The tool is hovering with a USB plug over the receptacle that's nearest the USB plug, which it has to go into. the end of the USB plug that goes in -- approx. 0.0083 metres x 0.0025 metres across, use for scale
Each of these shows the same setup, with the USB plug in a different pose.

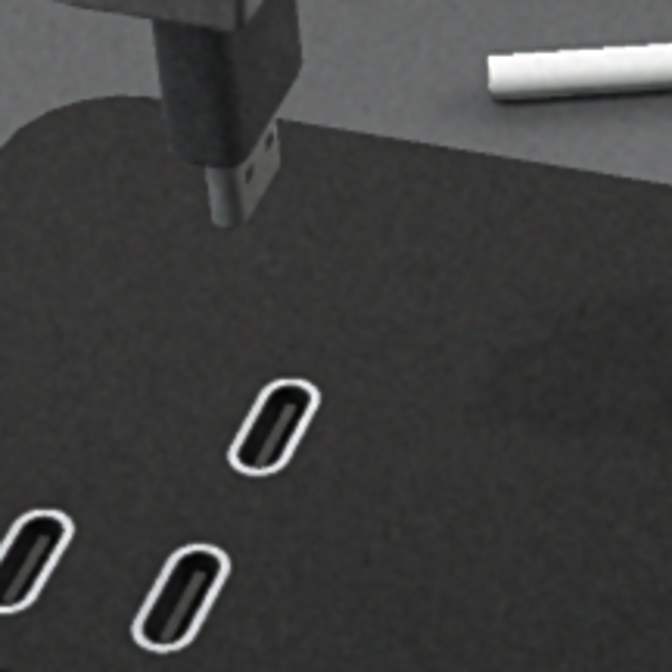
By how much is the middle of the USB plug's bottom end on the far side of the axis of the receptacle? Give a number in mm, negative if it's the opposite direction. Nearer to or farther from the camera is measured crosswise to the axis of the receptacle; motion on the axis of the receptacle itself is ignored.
0.0
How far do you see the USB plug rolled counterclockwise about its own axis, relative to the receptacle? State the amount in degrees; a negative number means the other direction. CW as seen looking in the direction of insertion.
0
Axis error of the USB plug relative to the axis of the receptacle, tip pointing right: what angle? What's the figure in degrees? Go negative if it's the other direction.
0

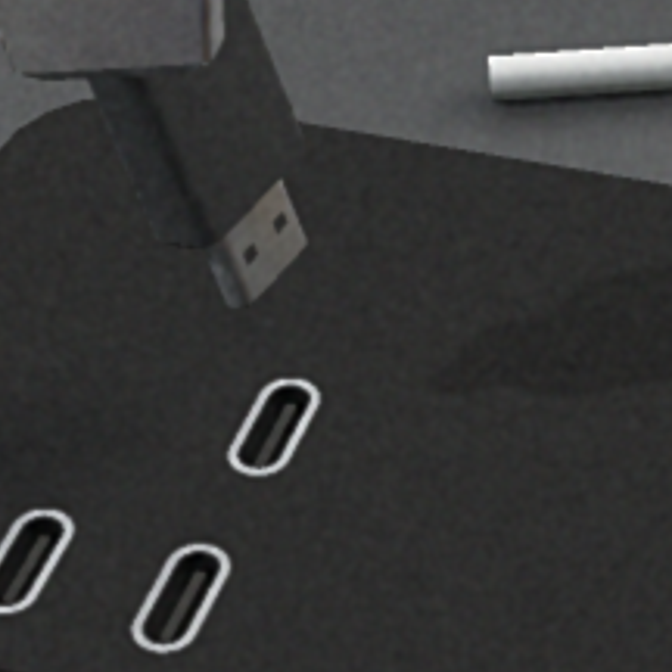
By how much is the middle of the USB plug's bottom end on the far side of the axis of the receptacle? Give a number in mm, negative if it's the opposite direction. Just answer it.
4.6
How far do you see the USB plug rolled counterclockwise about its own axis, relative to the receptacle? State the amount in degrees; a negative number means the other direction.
-14
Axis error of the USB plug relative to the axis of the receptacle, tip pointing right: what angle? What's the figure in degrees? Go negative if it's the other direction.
14

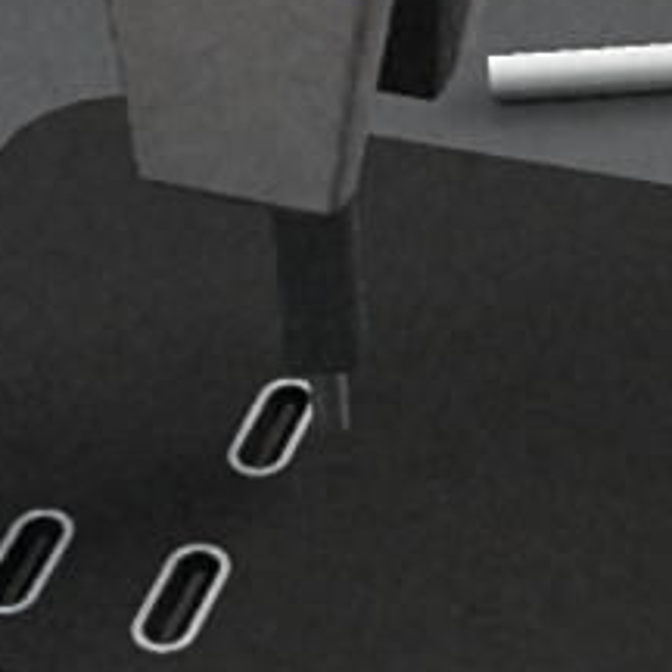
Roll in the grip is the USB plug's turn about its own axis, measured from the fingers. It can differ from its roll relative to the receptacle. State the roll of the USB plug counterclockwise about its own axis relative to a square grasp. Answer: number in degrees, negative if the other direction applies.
24
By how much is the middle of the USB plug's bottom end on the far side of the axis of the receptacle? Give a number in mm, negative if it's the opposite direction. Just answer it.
-3.0
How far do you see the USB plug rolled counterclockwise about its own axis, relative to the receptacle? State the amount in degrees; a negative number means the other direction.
24
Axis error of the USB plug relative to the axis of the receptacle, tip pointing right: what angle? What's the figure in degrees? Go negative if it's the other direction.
-1

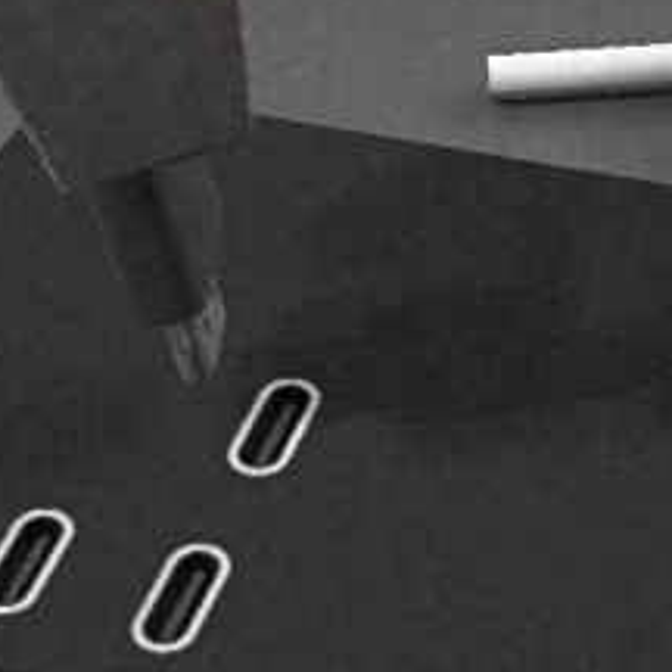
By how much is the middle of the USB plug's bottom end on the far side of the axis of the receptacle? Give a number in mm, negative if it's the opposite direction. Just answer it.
4.3
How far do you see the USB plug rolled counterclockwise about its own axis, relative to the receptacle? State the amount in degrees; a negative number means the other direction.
15
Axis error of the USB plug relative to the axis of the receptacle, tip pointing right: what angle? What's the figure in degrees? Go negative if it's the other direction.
9

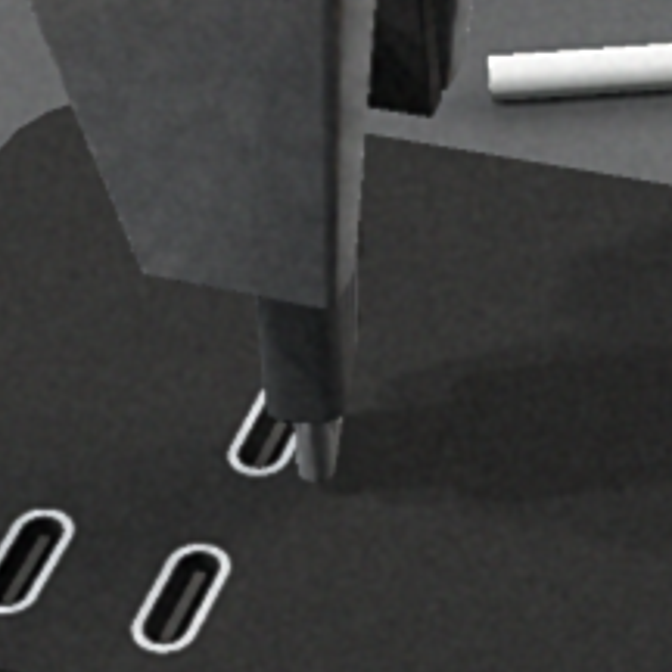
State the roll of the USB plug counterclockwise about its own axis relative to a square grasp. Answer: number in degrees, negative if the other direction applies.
15
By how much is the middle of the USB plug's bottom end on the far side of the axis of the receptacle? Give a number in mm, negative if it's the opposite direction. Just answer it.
-3.8
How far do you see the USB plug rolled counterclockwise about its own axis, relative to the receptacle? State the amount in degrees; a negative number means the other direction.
15
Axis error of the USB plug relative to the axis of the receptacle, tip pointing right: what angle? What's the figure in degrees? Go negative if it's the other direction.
-1
